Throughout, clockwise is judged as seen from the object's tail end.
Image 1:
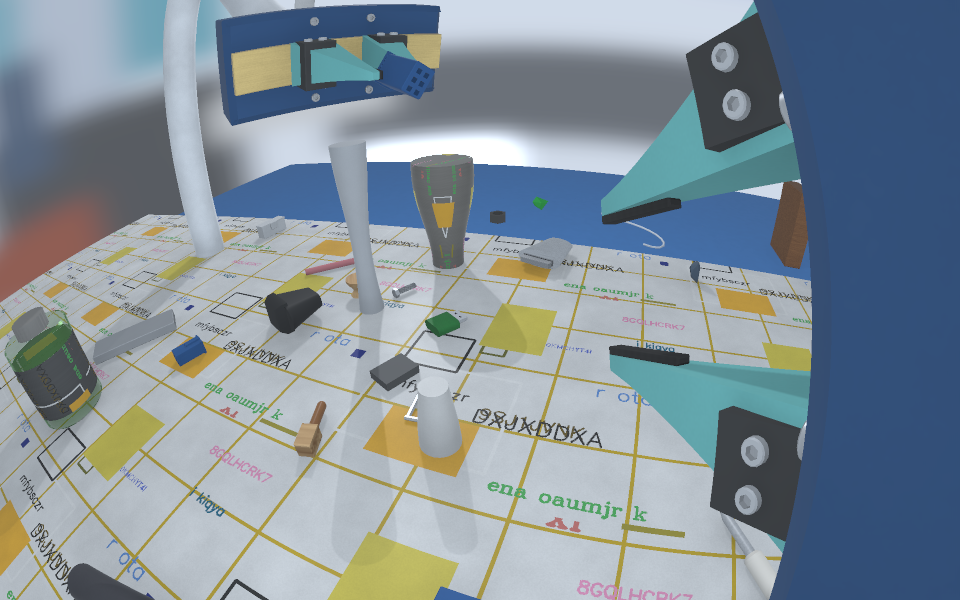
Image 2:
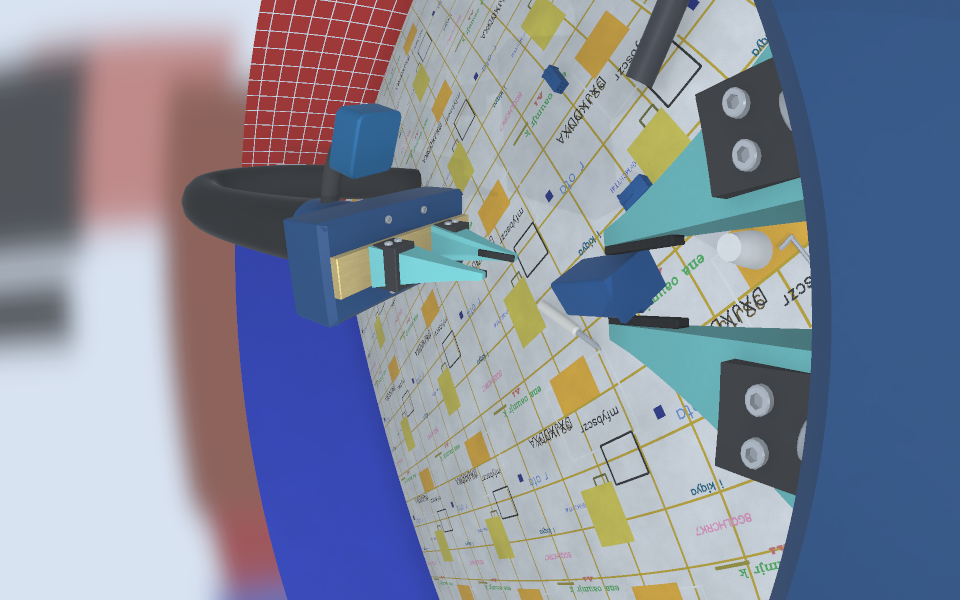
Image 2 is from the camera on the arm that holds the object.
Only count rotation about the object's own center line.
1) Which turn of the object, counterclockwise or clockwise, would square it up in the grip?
clockwise

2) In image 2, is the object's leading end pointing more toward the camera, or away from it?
away
